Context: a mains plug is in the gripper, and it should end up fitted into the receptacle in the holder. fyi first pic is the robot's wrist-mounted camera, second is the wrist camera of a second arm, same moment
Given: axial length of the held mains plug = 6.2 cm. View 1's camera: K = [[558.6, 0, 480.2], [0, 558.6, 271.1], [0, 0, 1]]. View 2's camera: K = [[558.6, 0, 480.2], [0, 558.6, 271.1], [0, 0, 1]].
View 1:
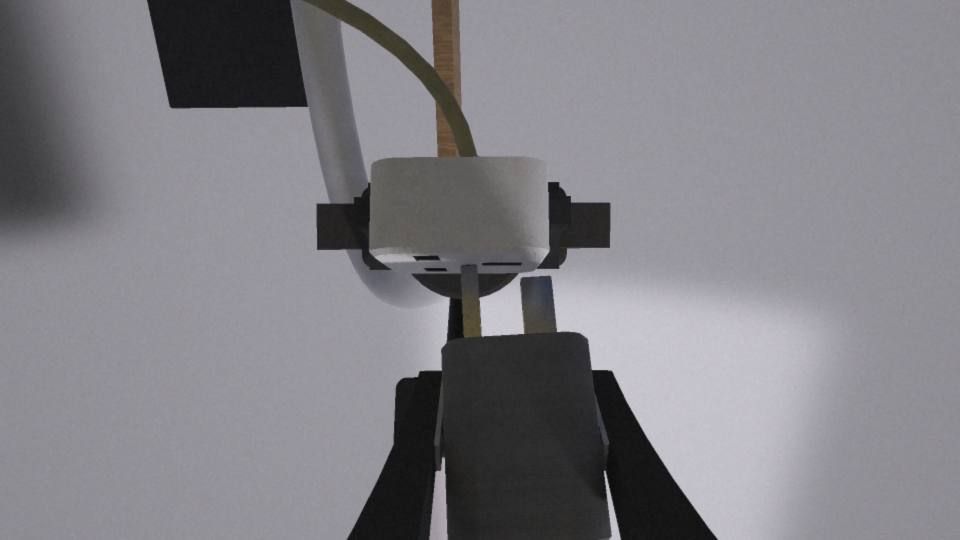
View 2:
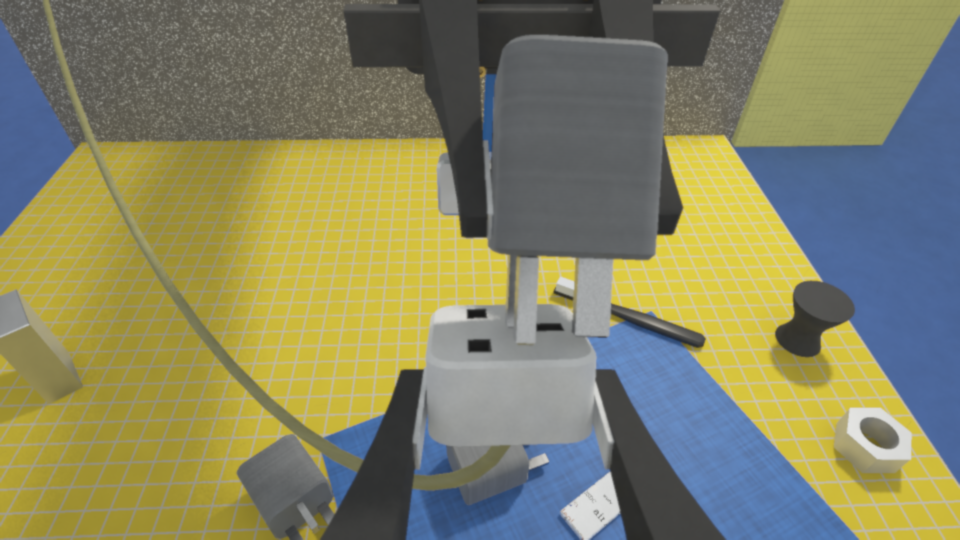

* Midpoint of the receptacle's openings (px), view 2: (514, 327)
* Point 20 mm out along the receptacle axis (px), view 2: (515, 252)
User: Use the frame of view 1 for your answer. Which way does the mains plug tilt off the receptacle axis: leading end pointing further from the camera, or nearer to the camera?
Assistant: Further
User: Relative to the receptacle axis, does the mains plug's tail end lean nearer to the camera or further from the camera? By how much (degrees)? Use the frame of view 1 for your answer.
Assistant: Nearer, 12°
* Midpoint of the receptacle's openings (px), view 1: (470, 264)
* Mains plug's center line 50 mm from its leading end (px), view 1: (522, 482)
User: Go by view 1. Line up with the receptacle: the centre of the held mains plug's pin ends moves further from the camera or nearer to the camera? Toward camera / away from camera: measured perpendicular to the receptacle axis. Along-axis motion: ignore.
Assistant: Nearer
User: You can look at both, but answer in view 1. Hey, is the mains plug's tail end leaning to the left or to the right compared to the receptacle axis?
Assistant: Right
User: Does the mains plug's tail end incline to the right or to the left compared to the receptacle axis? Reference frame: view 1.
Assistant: Right
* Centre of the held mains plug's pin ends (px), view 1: (506, 279)
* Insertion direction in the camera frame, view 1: [0.00, -0.99, 0.11]
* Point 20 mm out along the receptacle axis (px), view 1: (471, 347)
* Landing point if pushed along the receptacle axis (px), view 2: (558, 345)
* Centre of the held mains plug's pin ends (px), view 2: (558, 335)
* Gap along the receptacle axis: 2.6 mm
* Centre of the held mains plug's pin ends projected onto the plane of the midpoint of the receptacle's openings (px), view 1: (506, 269)
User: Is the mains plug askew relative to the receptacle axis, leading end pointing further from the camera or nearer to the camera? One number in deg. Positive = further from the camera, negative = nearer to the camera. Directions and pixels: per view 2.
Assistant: -13
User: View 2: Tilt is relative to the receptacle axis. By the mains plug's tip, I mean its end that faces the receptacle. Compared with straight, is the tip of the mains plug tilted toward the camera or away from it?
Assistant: The tip is tilted 13° toward the camera.
